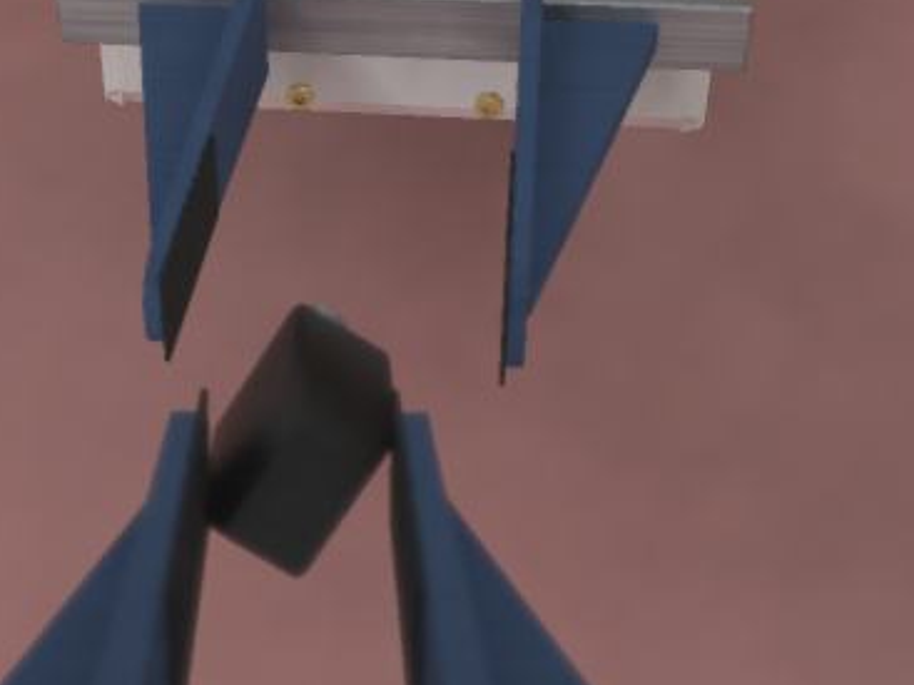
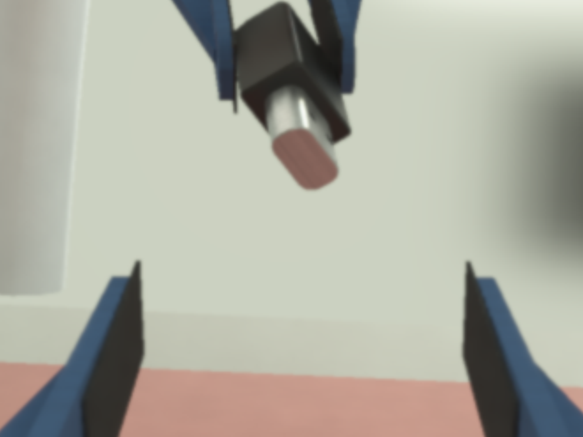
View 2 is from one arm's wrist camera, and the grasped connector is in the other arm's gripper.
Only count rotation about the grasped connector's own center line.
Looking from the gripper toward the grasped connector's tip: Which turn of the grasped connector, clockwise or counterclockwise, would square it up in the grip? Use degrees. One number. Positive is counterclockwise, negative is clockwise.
32.0
